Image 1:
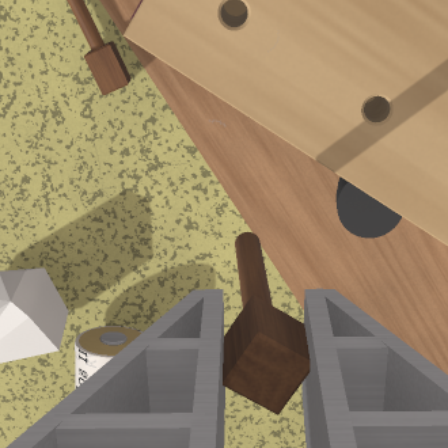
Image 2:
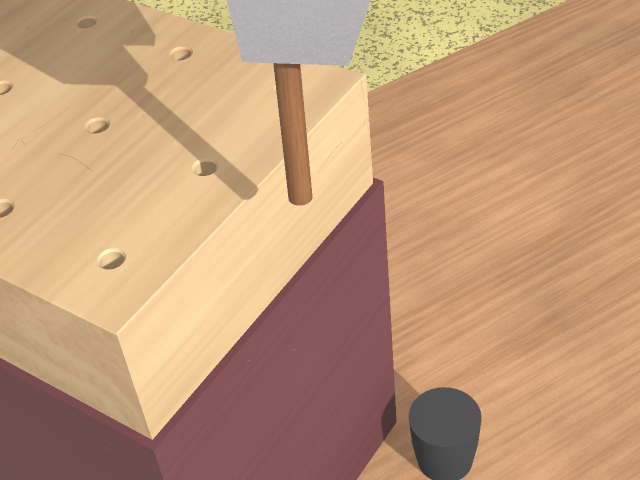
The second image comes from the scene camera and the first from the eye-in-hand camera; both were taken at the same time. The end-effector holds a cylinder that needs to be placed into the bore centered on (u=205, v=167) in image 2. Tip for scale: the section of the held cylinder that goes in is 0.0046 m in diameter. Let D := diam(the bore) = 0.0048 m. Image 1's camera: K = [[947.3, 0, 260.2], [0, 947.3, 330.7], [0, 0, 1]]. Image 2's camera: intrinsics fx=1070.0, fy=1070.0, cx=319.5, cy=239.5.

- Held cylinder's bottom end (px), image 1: (247, 243)
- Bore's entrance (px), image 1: (377, 109)
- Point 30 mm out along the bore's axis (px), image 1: (401, 147)
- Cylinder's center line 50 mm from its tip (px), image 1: (268, 372)
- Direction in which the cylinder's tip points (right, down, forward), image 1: [-0.07, -0.42, 0.91]
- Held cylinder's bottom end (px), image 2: (300, 197)
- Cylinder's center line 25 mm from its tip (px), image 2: (289, 85)
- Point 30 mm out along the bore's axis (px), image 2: (180, 49)
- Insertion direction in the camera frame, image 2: [0.08, 0.70, 0.71]
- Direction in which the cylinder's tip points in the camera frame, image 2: [0.07, 0.74, 0.67]
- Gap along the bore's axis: 11.1 mm
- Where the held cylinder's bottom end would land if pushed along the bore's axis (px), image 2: (305, 239)
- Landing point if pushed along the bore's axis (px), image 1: (247, 225)

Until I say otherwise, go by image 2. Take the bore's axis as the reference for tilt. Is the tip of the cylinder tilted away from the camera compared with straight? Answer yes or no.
no

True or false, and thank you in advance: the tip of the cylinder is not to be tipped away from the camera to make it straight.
False

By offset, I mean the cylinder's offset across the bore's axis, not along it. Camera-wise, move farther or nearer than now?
Farther

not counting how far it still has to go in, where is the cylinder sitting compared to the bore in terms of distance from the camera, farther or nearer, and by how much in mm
nearer, 26.6 mm

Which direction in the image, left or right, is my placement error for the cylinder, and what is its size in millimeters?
Right, 17.6 mm

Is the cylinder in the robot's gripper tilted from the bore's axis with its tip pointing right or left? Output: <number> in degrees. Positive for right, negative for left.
-1

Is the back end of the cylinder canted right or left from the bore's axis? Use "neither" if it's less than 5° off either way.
neither
